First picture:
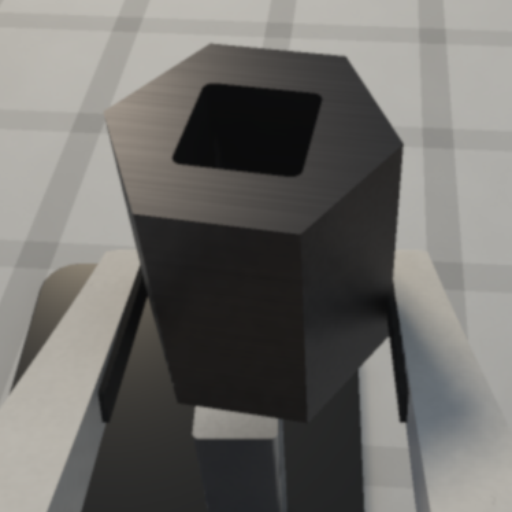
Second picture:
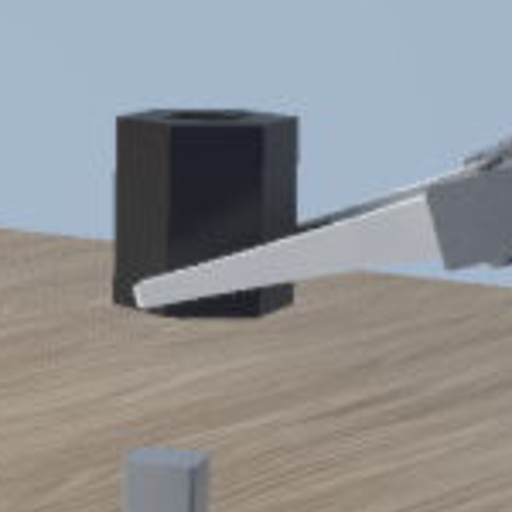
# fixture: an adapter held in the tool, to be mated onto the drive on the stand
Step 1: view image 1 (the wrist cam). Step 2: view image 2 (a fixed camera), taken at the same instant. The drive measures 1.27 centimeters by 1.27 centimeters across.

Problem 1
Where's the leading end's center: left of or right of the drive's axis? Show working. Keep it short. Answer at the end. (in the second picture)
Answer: Leading end at (203, 304), drive at (167, 456)
Gap along the axis ≈ 26.1 mm
Pushed straight on, it lands at (199, 451)
Its miss has a component of 32.3 px right
Scale that way ≈ 5.78 px/mm
Offset = 32.3 / 5.78 = 5.6 mm
So: right

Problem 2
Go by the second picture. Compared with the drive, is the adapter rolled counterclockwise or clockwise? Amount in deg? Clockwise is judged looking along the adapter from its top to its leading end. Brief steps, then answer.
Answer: Across its leading end, its midline runs from (132, 297) to (277, 311)
Matched to the drive, that would run from (127, 299) to (281, 309)
So it's rolled about 10° clockwise
So: 10° clockwise

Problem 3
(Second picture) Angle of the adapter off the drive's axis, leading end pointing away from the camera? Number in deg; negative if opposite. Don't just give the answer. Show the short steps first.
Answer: If it were straight, the adapter would be seen about 81° from end-on
It's seen about 80° from end-on
Its top leans 81 - 80 = 1° toward the camera, so its leading end points away from the camera
So: +1

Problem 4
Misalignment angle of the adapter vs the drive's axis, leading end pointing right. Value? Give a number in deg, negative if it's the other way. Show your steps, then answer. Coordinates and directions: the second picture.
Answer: Leading end at (203, 304)
30 mm back along its center line: (207, 132)
If it were straight, that would be at (207, 132)
The difference has a component of 0.7 px left
At about 5.87 px/mm, that's 0.7 / 5.87 = 0.1 mm
Its top leans asin(0.1 / 30) = 0° that way
So: 0

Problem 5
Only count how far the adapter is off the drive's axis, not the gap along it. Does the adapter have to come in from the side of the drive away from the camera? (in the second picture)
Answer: Yes

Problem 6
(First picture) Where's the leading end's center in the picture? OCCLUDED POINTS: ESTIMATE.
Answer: (267, 321)

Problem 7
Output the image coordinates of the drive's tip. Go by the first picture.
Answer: (237, 400)

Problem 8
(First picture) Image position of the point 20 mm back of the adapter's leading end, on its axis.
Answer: (257, 213)

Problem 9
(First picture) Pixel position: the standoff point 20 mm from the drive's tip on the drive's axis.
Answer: (228, 322)

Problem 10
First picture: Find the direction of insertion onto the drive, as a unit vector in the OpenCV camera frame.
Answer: [0.00, 0.71, 0.70]

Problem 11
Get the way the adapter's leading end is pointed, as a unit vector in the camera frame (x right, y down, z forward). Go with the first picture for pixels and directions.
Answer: [0.01, 0.71, 0.70]

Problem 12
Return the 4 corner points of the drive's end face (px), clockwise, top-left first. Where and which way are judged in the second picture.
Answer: (122, 461), (140, 445), (211, 452), (194, 467)

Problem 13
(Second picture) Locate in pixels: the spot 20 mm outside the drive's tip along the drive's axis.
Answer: (169, 343)

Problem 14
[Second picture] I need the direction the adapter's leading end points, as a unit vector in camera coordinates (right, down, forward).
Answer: [0.00, 0.99, 0.15]

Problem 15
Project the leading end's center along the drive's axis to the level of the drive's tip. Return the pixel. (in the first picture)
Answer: (274, 426)

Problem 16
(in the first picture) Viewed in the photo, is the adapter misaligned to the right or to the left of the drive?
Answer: Right

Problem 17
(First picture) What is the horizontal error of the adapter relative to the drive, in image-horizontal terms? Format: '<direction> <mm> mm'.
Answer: right 5.1 mm
